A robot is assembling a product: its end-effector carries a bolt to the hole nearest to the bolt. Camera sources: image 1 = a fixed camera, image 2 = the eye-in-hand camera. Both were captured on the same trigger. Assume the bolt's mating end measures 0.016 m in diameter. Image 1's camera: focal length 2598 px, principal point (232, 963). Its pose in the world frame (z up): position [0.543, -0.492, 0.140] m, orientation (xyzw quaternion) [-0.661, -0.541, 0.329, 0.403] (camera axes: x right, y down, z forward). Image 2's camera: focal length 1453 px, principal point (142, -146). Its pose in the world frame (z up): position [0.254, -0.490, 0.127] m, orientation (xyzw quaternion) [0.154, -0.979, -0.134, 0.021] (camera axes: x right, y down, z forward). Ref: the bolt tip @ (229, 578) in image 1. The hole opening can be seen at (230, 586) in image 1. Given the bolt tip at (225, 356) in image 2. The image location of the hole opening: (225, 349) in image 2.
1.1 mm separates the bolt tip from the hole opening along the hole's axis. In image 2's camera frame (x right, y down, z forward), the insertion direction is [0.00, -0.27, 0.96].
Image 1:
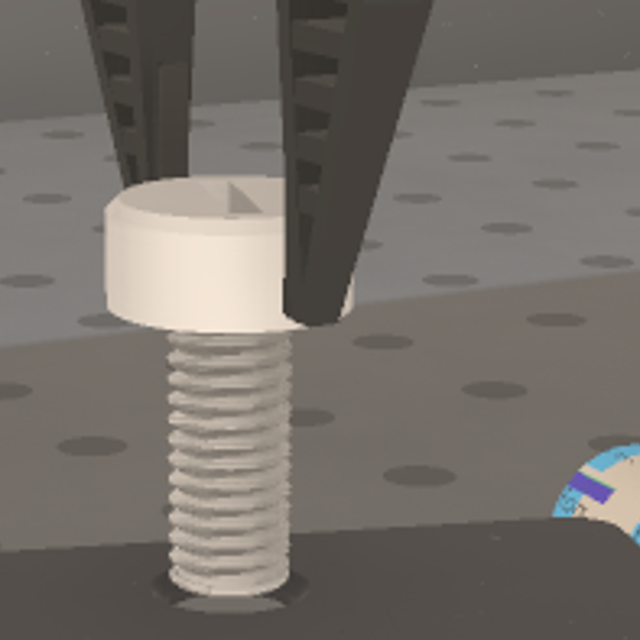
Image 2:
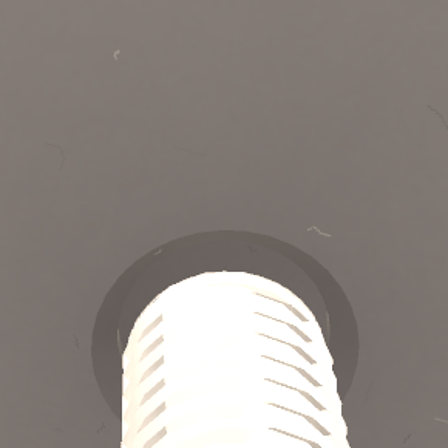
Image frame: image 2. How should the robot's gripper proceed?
It's lined up and straight, so guide it straight in.
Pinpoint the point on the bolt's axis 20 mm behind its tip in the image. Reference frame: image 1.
(229, 427)
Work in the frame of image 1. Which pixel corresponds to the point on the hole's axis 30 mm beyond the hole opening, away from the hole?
(230, 357)
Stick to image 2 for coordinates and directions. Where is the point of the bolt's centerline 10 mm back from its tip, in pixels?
(233, 442)
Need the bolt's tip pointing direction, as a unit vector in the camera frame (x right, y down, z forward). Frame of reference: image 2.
[0.00, -0.27, 0.96]
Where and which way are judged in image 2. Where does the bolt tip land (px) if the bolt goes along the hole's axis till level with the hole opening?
(224, 348)
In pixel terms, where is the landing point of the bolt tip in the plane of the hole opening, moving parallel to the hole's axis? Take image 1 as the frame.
(229, 586)
